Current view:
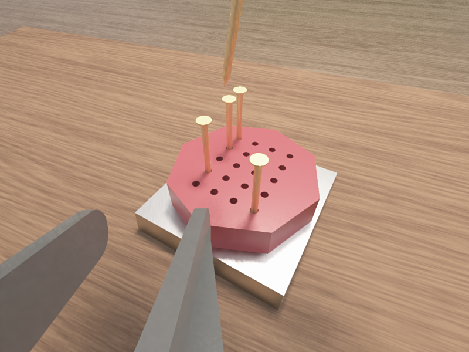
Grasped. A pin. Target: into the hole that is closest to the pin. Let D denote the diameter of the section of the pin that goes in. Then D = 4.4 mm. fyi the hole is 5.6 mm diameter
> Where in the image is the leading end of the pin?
[224, 86]
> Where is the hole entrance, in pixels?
[225, 178]
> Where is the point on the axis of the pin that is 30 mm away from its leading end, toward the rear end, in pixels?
[233, 27]
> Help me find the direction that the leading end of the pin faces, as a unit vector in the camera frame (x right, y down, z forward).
[-0.17, 0.59, 0.79]
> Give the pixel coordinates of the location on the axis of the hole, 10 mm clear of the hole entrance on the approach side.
[225, 167]
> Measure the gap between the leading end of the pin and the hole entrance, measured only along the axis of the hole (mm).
69.5 mm
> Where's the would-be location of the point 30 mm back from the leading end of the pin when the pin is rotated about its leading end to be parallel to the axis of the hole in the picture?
[223, 22]
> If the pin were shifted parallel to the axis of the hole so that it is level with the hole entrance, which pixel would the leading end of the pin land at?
[226, 178]
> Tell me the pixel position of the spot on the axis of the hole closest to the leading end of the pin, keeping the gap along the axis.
[223, 86]
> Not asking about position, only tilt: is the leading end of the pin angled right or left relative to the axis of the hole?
left
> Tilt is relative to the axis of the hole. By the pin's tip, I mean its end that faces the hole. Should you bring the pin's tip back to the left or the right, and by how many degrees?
The right, 8.7°
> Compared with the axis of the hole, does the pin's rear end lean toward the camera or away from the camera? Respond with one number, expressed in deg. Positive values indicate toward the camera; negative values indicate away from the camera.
+8.1
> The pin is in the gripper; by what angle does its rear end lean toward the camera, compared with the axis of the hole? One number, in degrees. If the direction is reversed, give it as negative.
+8.1
